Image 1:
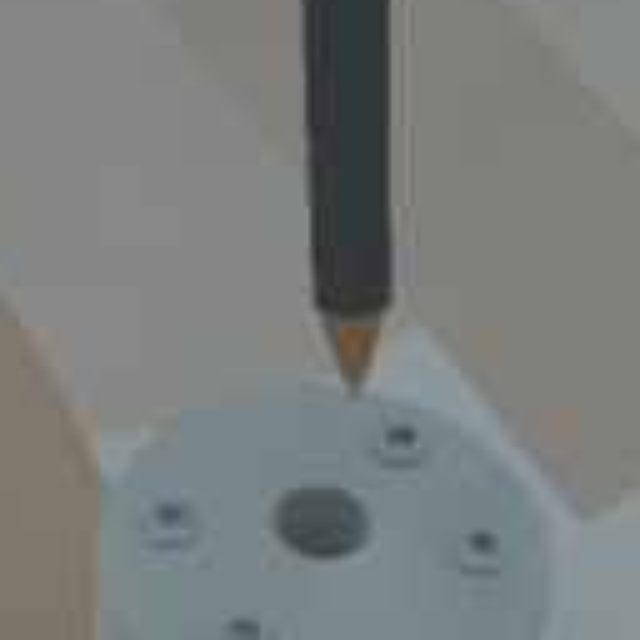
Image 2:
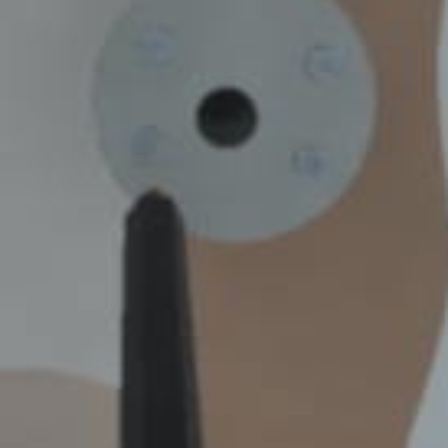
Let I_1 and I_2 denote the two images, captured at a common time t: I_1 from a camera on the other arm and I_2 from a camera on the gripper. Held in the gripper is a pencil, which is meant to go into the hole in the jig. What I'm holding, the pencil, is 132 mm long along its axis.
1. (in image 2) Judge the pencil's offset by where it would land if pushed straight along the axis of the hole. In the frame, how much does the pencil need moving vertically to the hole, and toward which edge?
11.7 mm, toward the top edge
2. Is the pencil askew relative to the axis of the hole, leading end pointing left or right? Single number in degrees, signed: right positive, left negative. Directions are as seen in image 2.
-1
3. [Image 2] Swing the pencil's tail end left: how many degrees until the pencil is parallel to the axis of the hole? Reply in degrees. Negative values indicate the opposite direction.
1
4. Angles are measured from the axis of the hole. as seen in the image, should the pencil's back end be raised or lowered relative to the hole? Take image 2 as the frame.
it should be raised.
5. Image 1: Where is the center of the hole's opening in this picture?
[321, 521]
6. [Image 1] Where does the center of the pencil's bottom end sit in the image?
[354, 401]
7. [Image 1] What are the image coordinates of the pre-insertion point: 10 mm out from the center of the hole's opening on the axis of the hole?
[329, 457]
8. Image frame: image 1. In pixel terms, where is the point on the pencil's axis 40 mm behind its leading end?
[347, 83]
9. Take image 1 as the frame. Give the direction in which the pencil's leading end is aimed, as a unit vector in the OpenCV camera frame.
[0.11, 0.76, 0.64]
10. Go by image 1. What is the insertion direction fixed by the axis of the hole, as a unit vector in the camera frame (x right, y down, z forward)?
[0.00, 0.67, 0.74]
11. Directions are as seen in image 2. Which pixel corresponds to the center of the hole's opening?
[227, 118]
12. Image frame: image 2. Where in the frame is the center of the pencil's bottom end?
[153, 188]
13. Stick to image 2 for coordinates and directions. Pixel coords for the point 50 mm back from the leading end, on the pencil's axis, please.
[157, 315]
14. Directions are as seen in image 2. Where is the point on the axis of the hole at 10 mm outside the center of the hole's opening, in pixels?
[229, 126]
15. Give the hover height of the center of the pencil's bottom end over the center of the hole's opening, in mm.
1.5 mm
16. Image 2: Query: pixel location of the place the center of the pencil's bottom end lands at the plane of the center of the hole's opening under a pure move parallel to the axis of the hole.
[153, 186]
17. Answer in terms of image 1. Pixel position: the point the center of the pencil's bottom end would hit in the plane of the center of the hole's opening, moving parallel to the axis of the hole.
[353, 410]
